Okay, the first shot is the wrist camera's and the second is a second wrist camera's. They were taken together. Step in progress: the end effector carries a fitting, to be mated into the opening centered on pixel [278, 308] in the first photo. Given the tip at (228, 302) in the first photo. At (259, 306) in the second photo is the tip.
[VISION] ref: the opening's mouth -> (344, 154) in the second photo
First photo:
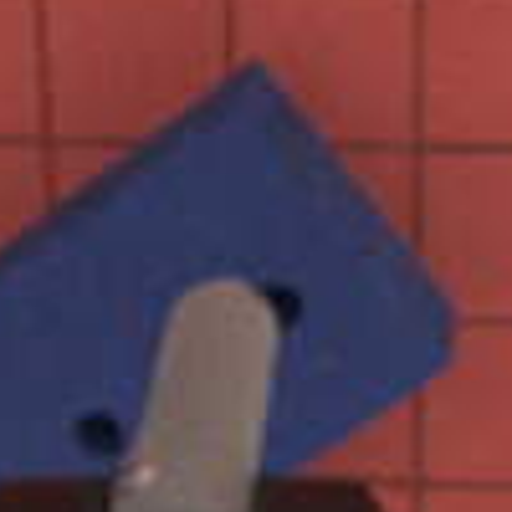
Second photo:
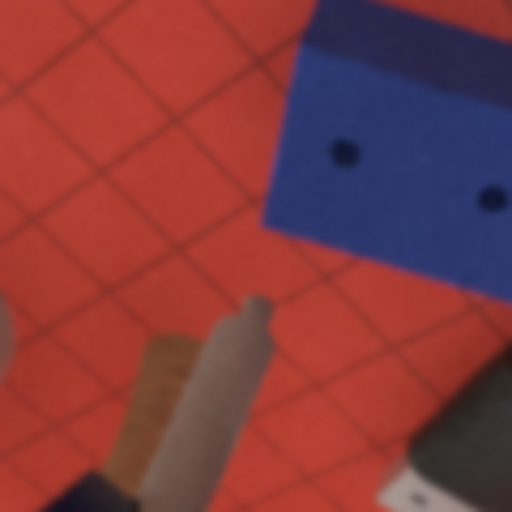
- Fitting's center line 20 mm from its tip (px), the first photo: (208, 402)
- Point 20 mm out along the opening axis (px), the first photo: (256, 399)
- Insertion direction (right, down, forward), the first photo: [0.00, -0.40, 0.92]
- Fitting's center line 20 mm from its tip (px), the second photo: (210, 418)
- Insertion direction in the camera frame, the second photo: [0.20, -0.73, 0.65]
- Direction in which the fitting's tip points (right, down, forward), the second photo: [0.24, -0.72, 0.66]
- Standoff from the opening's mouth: 0.023 m
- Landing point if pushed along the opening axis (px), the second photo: (301, 194)
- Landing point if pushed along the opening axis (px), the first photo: (256, 207)
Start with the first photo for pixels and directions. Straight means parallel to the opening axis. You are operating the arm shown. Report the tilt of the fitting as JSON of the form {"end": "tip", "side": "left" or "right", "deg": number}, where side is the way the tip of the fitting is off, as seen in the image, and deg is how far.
{"end": "tip", "side": "left", "deg": 2}
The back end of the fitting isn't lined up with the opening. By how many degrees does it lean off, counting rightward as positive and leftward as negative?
+2°
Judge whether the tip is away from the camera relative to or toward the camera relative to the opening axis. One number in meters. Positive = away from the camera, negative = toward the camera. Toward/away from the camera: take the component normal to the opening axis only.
-0.008
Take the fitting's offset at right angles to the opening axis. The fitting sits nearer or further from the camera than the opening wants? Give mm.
Nearer, 8 mm.
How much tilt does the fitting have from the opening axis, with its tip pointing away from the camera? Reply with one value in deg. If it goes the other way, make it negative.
+1
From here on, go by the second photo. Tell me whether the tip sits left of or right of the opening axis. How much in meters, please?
0.003 m left
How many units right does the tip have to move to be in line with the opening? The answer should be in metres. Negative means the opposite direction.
+0.003
